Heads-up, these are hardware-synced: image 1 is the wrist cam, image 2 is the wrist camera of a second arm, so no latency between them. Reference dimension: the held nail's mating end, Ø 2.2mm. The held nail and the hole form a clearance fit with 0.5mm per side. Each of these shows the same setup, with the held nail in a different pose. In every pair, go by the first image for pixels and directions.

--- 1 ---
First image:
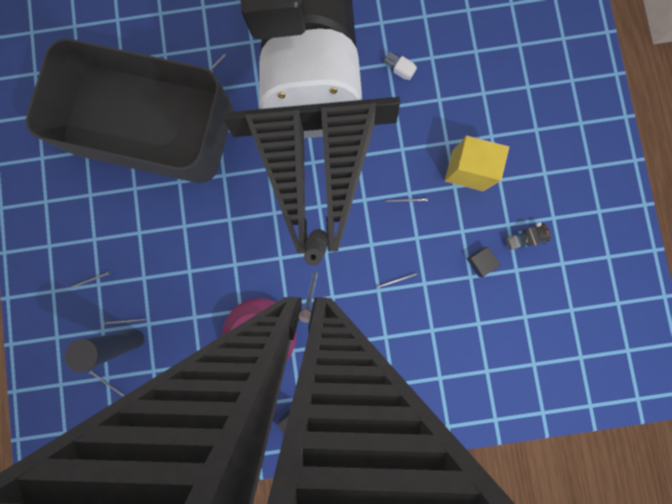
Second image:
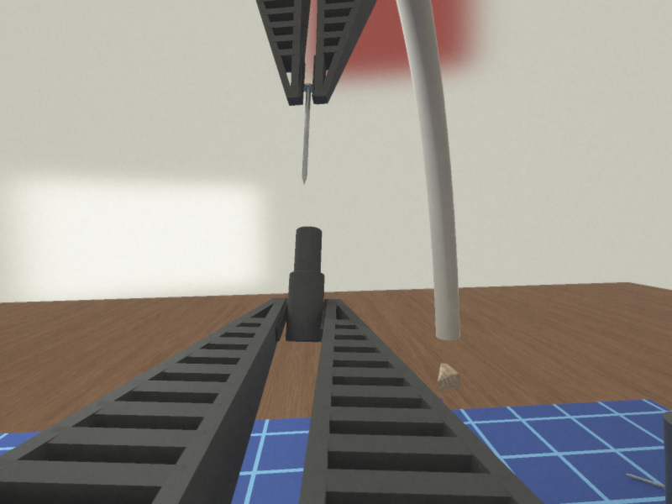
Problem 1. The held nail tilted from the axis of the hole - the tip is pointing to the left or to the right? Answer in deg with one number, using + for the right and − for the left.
-0.2
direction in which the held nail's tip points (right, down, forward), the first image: [0.02, -0.28, 0.96]

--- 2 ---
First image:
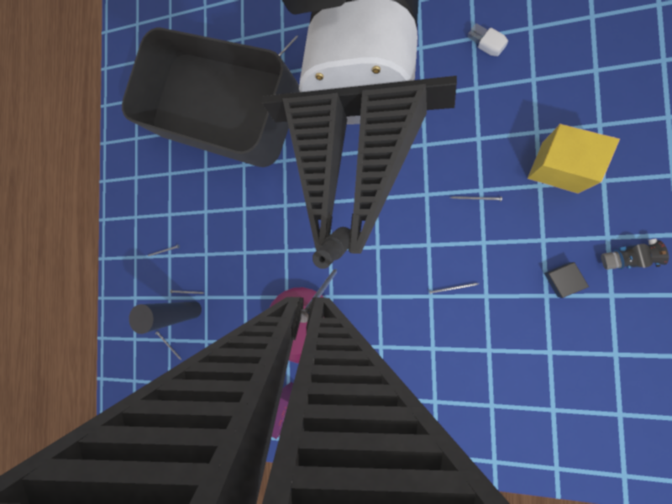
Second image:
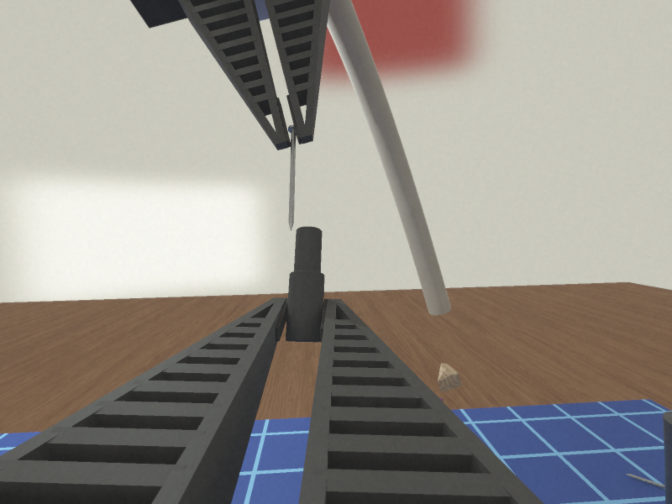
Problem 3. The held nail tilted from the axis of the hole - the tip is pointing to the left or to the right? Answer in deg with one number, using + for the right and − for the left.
-1.9
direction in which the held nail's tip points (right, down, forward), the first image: [0.25, -0.31, 0.92]

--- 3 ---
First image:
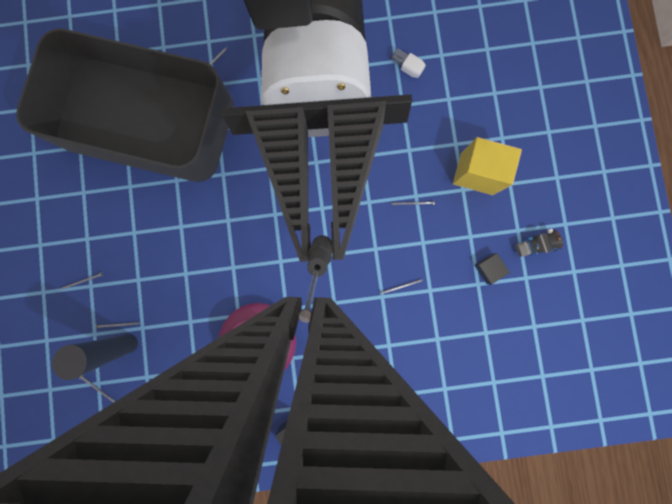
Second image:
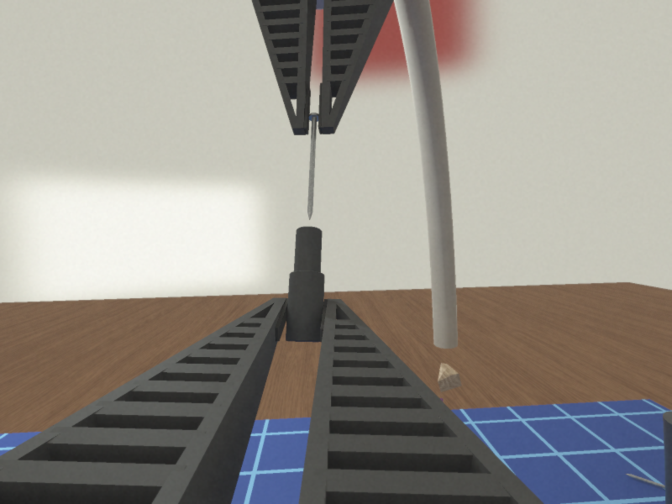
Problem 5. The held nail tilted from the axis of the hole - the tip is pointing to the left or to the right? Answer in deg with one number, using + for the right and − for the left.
0.0
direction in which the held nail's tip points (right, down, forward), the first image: [0.02, -0.29, 0.96]

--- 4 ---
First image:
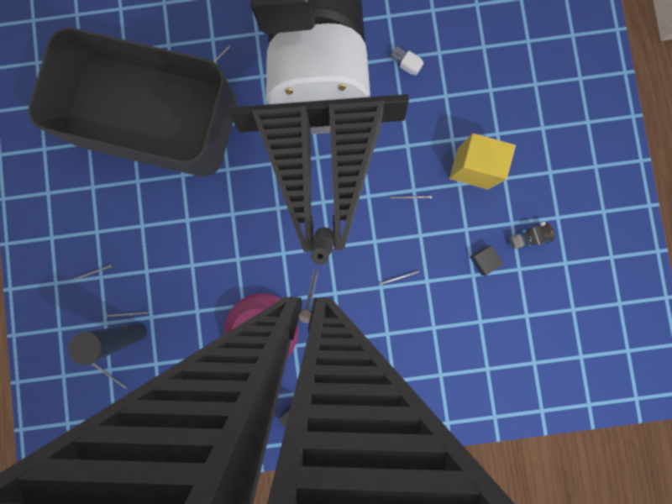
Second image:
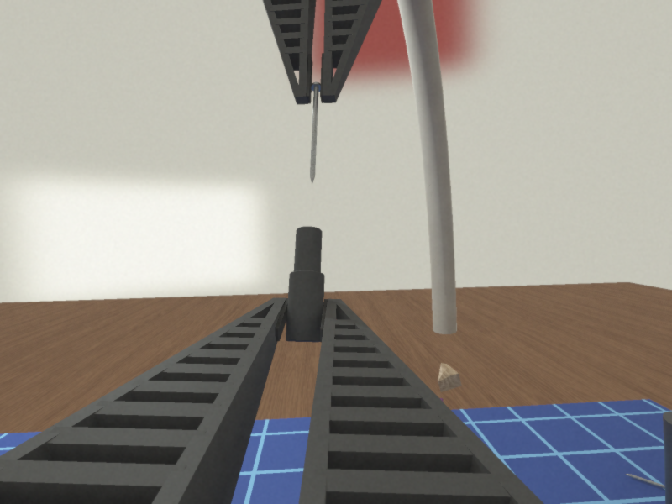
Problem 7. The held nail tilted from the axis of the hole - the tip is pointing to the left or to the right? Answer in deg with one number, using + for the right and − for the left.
0.0
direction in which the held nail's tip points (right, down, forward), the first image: [0.02, -0.30, 0.95]
